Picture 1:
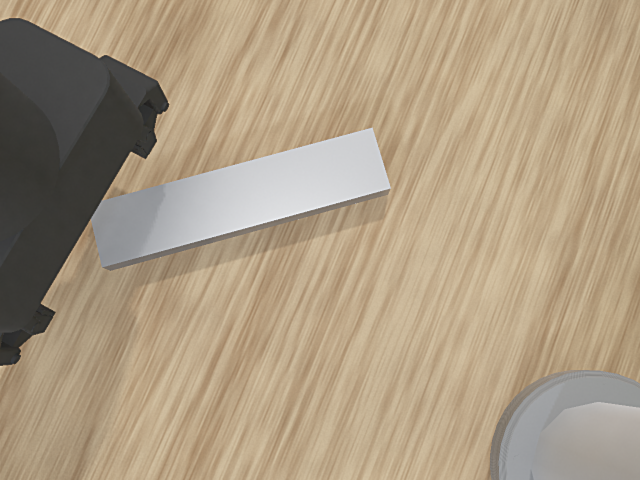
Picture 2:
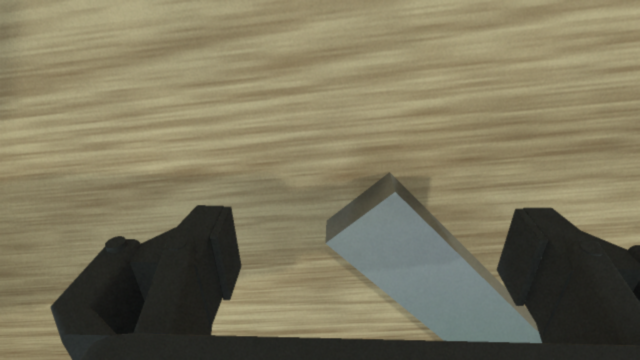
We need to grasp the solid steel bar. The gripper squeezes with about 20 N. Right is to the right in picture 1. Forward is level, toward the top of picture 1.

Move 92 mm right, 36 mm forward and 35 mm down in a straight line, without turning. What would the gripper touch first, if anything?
The solid steel bar
